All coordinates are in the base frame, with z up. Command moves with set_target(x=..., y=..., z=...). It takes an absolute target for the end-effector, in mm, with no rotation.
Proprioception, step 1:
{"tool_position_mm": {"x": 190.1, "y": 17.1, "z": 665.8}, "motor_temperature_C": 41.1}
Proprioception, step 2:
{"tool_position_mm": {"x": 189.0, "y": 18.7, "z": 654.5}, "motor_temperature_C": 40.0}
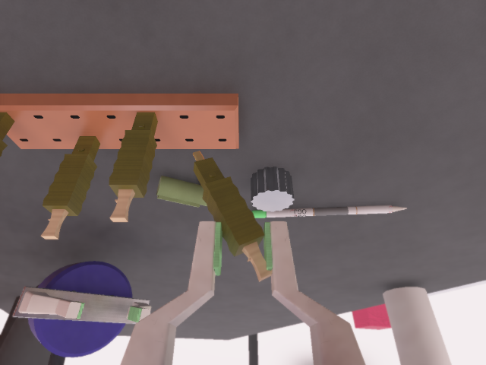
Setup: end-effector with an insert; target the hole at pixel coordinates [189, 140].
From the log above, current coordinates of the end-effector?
{"x": 189.0, "y": 18.7, "z": 654.5}

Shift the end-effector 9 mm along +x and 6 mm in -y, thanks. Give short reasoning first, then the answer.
Now at {"x": 189.0, "y": 18.7, "z": 654.5}
Move by {"x": 9.0, "y": -6.0, "z": 0.0}
x: 189.0 + 9.0 = 198.0
y: 18.7 - 6.0 = 12.7
z: 654.5 + 0.0 = 654.5
Final answer: set_target(x=198.0, y=12.7, z=654.5)

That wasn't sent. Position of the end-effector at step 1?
{"x": 190.1, "y": 17.1, "z": 665.8}

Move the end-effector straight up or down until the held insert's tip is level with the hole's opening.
set_target(x=189.0, y=18.7, z=632.1)
